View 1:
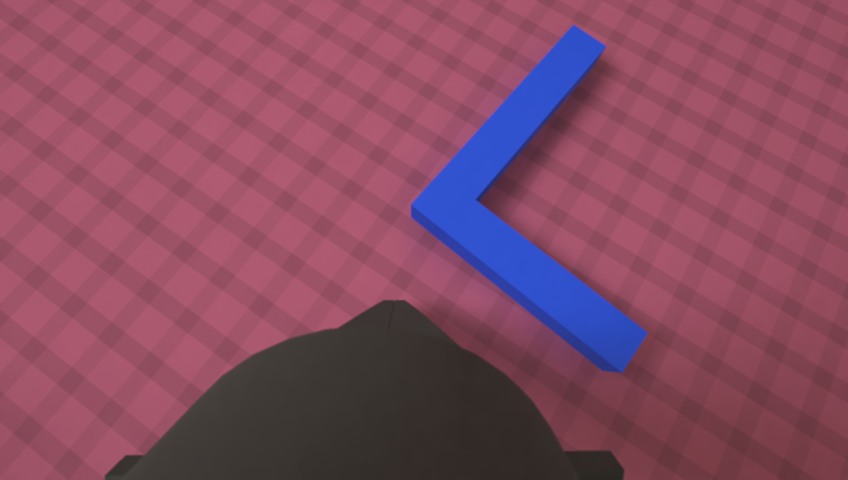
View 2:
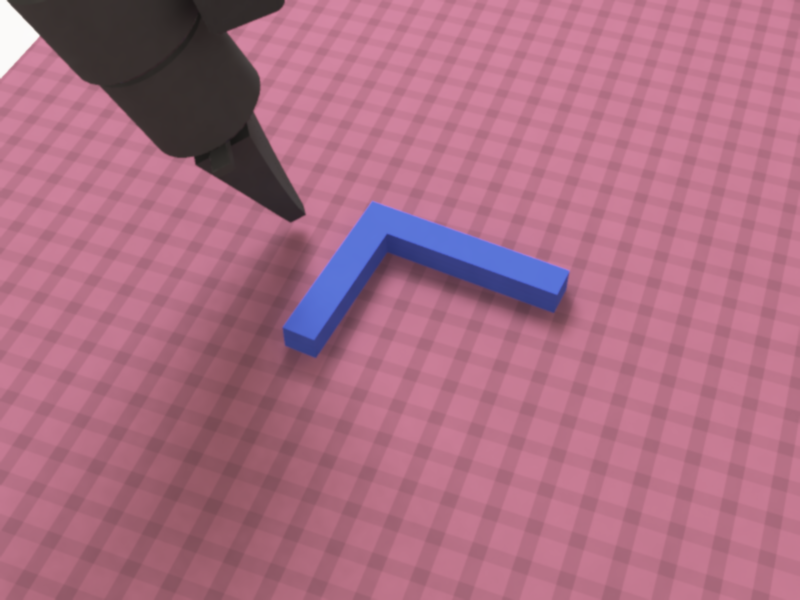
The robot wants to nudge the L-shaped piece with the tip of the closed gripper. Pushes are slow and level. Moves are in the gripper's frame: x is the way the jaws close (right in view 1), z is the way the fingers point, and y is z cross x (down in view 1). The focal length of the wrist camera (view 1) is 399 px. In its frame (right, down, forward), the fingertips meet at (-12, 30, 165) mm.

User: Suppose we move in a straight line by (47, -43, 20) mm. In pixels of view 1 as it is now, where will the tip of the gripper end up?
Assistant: (501, 205)

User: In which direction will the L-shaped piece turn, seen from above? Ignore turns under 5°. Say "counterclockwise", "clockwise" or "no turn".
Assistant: no turn

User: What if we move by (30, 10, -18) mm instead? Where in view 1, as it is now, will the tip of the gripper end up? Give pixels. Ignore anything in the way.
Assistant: (471, 353)

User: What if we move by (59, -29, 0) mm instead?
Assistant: (538, 243)
